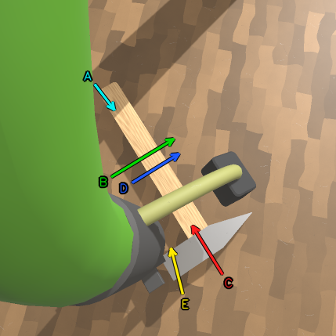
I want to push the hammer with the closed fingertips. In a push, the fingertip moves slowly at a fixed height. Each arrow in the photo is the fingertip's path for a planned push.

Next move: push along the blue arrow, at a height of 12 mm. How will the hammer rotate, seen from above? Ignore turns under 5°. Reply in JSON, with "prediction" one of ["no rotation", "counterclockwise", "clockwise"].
{"prediction": "clockwise"}
